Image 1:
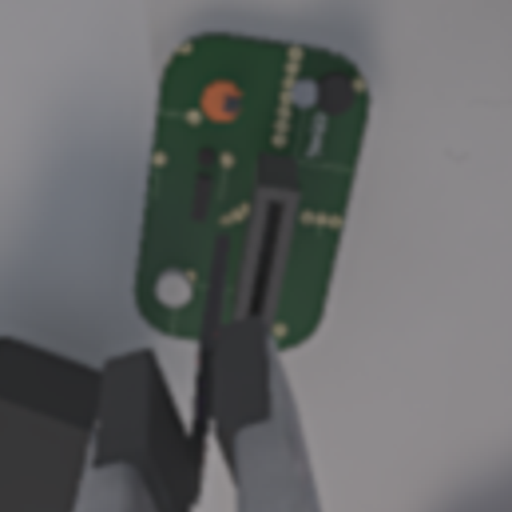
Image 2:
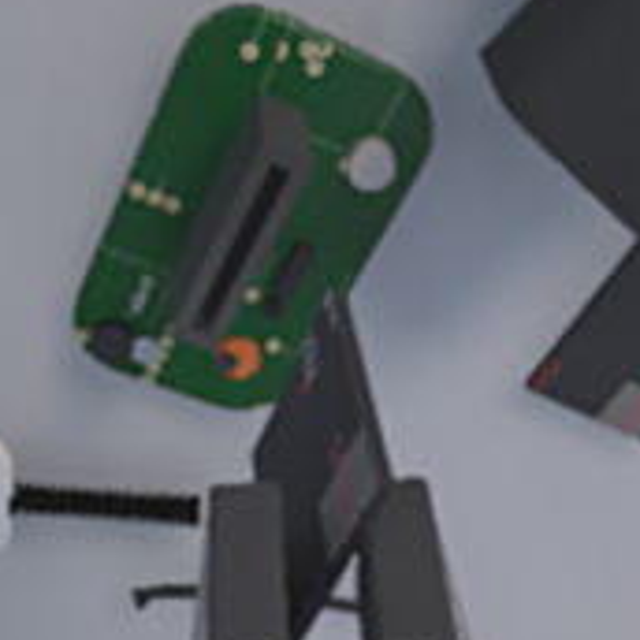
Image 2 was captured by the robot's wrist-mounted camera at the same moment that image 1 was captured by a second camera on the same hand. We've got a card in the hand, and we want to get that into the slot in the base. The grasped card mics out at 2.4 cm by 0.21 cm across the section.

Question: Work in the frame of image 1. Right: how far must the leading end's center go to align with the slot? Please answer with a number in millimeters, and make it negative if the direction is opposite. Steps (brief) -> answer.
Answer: Leading end at (216, 308), slot at (263, 271)
Gap along the axis ≈ 18.7 mm
Pushed straight in, it lands at (219, 251)
Its miss has a component of 44.3 px left
Scale that way ≈ 6.23 px/mm
Offset = 44.3 / 6.23 = 7.1 mm
So: +7.1
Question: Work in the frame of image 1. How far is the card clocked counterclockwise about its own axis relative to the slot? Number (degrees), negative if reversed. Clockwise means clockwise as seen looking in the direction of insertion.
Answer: +4
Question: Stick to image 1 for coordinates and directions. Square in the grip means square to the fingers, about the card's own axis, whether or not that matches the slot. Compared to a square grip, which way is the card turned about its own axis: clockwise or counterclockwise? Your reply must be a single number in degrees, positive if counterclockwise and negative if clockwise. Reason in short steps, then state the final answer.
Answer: Across its leading end, its midline runs from (209, 307) to (223, 309)
Square in the fingers, that would run from (209, 310) to (223, 306)
So it's rolled about 23° clockwise
So: -23
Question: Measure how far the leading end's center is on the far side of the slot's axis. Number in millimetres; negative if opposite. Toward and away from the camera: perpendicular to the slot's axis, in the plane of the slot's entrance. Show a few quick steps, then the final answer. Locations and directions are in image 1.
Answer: Image 1: leading end at (216, 308), slot at (263, 271)
Image 2: leading end at (296, 377), slot at (238, 253)
Let g be the gap along the axis, d the offset away from image 1's camera, and s the offset to the right in image 1
s ≈ -7.1 mm
In image 1 it looks 5.3 mm out along the axis: 0.46 g + 0.89 d + 0.03 s = 5.3
In image 2 it looks 14.2 mm out along the axis: 0.5 g - 0.81 d - 0.3 s = 14.2
Solving: g = 18.6 mm, d = -3.4 mm
So: -3.4
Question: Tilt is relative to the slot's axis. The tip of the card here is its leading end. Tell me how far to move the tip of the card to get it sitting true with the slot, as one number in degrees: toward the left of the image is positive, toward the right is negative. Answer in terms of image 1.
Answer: 2°
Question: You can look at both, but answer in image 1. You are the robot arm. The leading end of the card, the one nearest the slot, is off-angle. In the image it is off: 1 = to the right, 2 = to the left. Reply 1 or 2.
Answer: 1
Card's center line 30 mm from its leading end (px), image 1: (200, 422)
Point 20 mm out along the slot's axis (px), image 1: (264, 334)
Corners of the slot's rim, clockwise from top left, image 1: (268, 200), (285, 202), (258, 337), (243, 335)
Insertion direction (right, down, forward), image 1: [0.04, -0.56, 0.83]
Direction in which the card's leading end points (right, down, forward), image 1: [0.08, -0.55, 0.83]
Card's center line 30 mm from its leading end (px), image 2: (330, 560)
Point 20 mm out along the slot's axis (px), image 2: (245, 345)
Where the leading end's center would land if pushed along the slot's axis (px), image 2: (285, 290)
